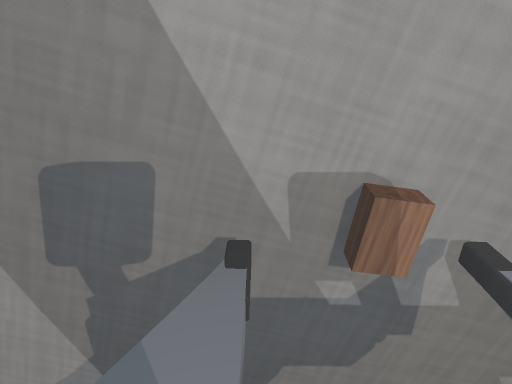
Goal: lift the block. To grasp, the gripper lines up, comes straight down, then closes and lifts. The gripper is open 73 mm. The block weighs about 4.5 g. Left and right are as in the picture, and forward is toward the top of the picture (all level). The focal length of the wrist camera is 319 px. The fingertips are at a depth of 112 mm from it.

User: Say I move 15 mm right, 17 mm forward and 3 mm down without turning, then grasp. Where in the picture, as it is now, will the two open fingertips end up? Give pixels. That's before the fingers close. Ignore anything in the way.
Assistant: (294, 204) and (511, 206)

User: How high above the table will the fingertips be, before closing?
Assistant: 10 mm

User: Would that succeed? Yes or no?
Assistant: Yes

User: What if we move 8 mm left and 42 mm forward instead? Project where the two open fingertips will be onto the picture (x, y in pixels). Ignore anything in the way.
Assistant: (222, 131) and (468, 132)
